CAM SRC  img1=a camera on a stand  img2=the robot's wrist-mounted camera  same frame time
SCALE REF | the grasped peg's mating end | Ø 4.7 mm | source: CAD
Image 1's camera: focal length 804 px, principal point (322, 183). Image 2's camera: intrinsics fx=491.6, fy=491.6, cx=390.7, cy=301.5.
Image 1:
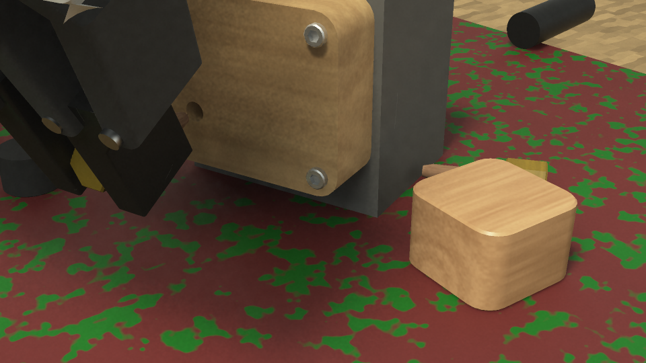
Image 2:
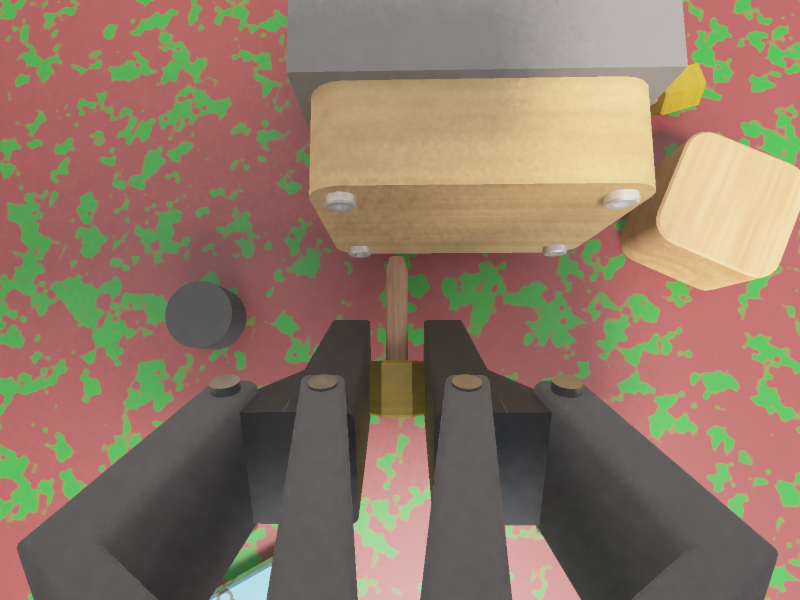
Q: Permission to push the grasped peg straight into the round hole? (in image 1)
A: Yes. It's lined up and straight, so push it straight in.
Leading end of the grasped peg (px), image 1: (184, 117)
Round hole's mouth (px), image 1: (194, 111)
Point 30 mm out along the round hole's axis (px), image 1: (114, 154)
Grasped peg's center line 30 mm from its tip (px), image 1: (101, 161)
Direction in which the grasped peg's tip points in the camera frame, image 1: [0.51, -0.41, 0.76]
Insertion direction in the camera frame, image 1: [0.51, -0.40, 0.76]
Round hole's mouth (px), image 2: (396, 238)
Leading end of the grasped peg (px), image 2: (396, 257)
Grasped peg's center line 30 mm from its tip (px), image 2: (397, 394)
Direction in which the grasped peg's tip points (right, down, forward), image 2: [0.00, -0.99, 0.13]
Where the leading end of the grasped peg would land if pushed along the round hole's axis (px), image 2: (396, 238)
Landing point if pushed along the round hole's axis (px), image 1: (194, 112)
